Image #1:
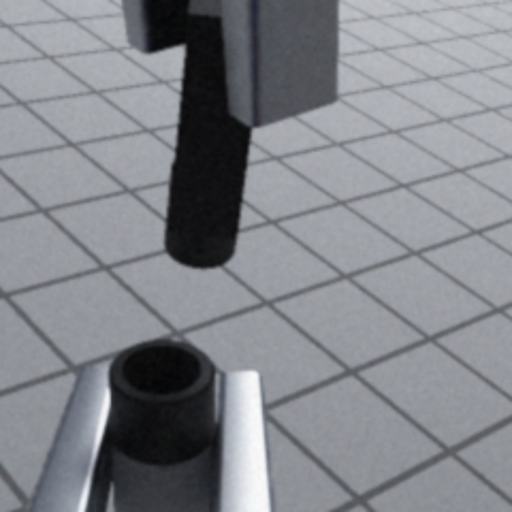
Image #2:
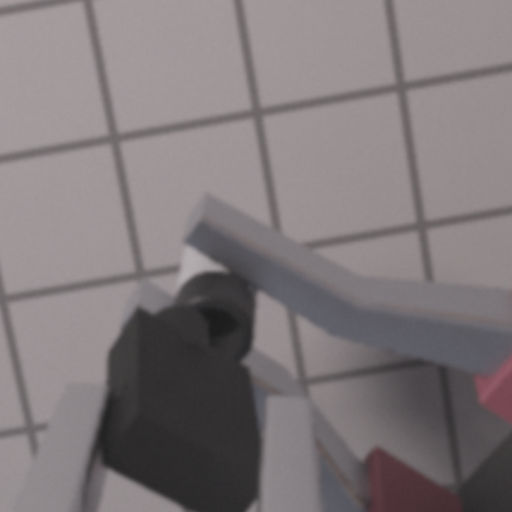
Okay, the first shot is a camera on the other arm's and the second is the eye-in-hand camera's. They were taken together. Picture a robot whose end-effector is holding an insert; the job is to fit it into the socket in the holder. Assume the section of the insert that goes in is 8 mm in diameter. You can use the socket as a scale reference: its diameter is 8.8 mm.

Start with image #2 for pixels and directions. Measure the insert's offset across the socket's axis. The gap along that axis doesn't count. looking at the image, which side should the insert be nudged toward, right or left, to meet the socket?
right

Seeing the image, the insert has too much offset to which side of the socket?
The left

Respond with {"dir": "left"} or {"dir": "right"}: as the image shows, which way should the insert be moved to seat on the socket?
{"dir": "right"}

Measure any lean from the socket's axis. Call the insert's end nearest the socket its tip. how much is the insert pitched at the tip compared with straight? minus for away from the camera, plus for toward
-3°

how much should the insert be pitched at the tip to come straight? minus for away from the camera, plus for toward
+3°

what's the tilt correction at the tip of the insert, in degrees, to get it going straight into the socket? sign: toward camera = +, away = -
+3°

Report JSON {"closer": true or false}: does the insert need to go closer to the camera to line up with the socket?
{"closer": false}

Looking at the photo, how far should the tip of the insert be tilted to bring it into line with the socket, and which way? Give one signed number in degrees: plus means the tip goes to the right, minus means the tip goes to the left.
7°
